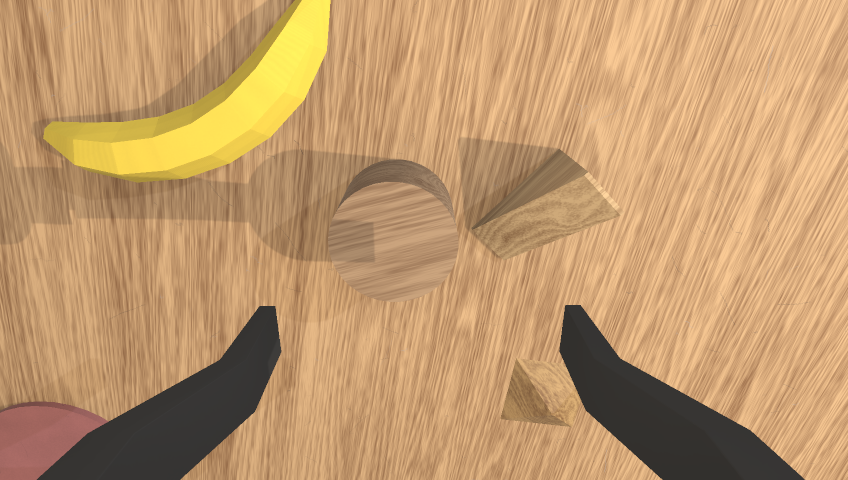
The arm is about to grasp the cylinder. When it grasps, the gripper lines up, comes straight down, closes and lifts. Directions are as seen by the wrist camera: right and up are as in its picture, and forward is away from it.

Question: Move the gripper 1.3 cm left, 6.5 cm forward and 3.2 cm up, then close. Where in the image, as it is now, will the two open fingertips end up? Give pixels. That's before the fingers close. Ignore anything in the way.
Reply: (292, 233) and (492, 233)

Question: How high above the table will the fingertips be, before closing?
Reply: 2.8 cm

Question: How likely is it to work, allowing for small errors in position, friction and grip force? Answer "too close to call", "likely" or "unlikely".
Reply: likely
